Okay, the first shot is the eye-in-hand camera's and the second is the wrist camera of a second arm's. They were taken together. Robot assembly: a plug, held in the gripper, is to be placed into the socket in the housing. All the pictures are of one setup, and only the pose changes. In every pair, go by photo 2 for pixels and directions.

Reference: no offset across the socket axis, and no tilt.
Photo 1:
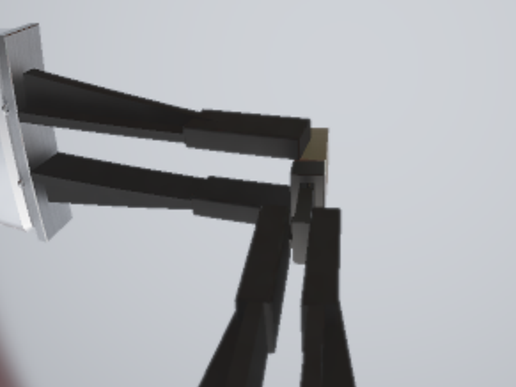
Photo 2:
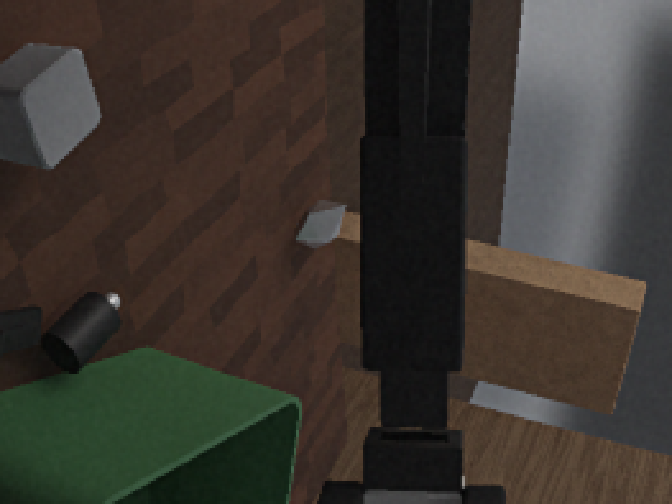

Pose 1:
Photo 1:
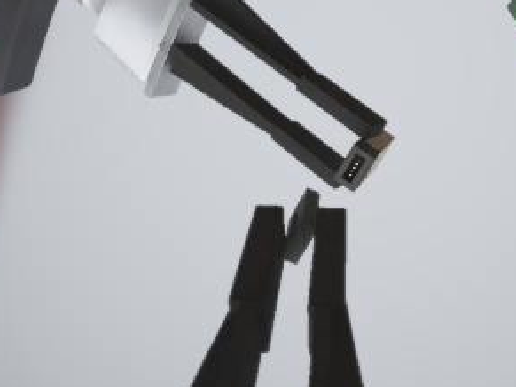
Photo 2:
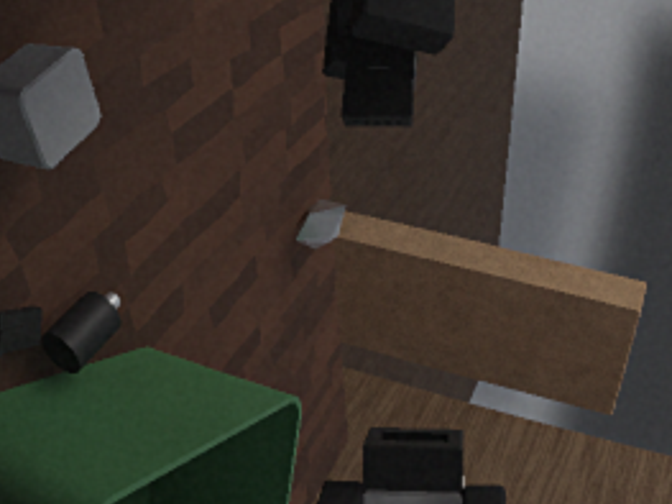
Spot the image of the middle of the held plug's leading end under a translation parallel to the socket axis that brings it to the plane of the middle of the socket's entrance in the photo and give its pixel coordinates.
[378, 435]

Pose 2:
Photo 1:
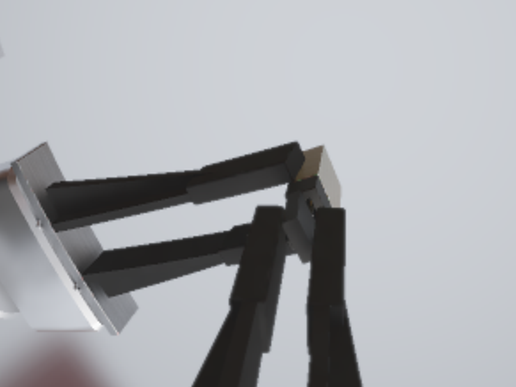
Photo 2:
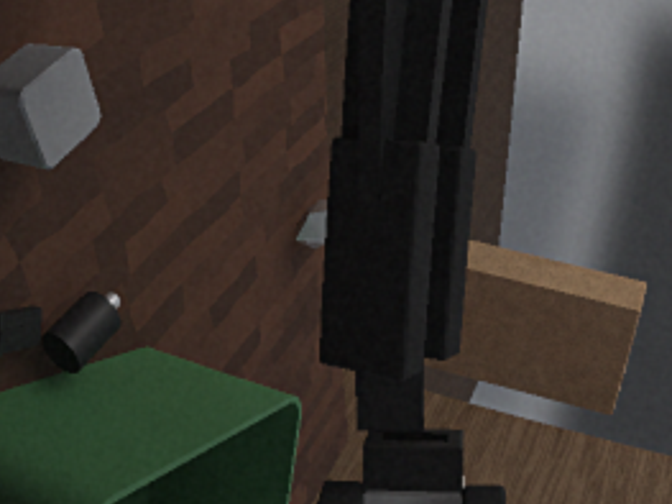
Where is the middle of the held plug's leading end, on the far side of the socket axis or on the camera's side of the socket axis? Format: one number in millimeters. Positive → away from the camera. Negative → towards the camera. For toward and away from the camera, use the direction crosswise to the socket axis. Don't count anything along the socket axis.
-1
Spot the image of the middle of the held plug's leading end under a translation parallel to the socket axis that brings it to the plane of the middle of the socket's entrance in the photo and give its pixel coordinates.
[390, 438]
